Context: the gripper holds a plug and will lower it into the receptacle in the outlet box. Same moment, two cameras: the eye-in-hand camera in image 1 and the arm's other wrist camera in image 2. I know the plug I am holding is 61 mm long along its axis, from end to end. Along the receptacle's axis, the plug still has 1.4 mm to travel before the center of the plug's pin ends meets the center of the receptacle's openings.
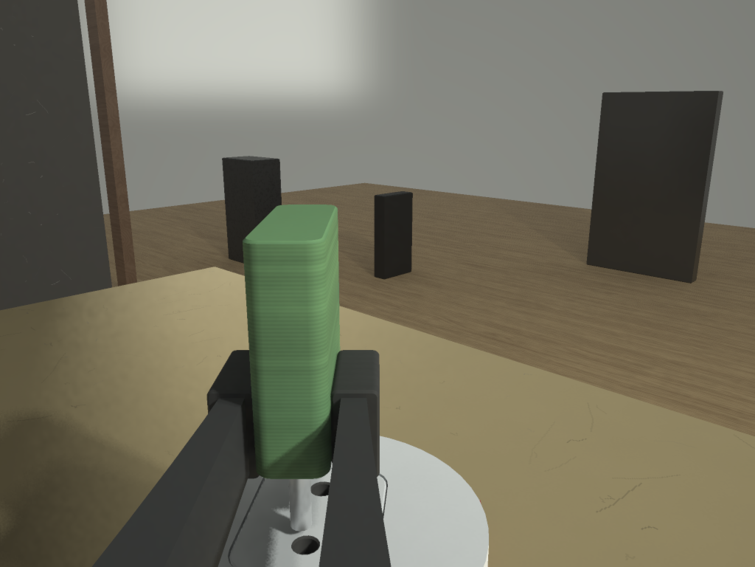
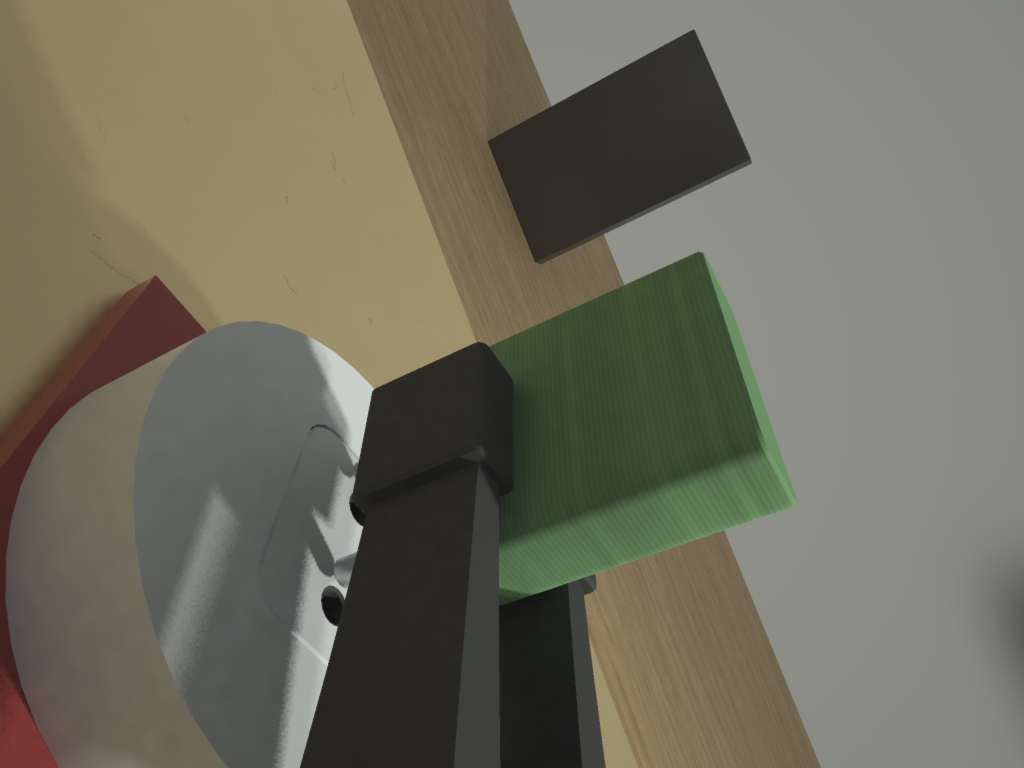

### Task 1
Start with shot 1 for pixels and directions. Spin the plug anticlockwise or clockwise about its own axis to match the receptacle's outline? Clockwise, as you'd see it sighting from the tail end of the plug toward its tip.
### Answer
clockwise
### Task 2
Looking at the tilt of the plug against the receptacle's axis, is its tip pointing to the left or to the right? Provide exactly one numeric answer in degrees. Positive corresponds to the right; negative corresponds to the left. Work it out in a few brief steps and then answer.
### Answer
Tip at (306, 498)
50 mm back along its center line: (298, 277)
If it were straight, that would be at (298, 277)
The difference has a component of 0.0 px to the left
At about 5.12 px/mm, that's 0.0 / 5.12 = 0.0 mm
Its tail end leans asin(0.0 / 50) = 0° that way
So: 0
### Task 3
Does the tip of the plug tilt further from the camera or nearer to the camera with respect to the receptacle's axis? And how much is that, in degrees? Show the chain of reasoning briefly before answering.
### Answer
If it were straight, the plug would be seen about 55° from end-on
It's seen about 55° from end-on
Its tail end leans 55 - 55 = 0°
So: 0 deg
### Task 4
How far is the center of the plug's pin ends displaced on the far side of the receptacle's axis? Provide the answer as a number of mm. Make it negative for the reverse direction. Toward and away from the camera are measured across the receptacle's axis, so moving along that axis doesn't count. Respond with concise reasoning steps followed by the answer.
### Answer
Shot 1: tip at (306, 498), receptacle at (314, 514)
Shot 2: tip at (350, 522), receptacle at (348, 554)
Let g be the gap along the axis, d the offset away from shot 1's camera, and s the offset to the right in shot 1
s ≈ -1.7 mm
In shot 1 it looks 3.6 mm out along the axis: 0.81 g + 0.59 d = 3.6
In shot 2 it looks -4.3 mm across the axis (down is positive): -0.77 d + 0.63 s = -4.3
Solving: g = 1.4 mm, d = 4.2 mm
So: +4.2
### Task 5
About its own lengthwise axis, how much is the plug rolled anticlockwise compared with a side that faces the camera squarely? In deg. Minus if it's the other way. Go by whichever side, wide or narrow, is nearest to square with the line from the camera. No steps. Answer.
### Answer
-7
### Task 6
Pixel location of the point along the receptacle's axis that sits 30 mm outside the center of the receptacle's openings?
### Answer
(310, 385)
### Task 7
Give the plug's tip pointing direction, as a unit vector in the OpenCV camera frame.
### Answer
[0.00, 0.96, 0.27]
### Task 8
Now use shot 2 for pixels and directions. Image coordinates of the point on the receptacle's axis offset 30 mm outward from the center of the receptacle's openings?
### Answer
(526, 485)
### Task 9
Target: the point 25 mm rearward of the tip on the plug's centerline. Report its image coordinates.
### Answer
(495, 464)
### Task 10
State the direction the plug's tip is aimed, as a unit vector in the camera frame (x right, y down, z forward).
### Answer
[-0.87, 0.38, 0.32]
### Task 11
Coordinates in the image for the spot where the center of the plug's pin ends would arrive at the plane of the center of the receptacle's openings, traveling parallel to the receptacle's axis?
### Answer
(343, 525)
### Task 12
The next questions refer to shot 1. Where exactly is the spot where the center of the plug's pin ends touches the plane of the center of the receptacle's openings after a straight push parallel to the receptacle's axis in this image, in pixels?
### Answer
(306, 503)
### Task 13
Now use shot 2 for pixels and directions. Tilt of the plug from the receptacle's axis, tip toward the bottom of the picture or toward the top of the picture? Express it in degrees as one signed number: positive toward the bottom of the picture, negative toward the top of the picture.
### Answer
0
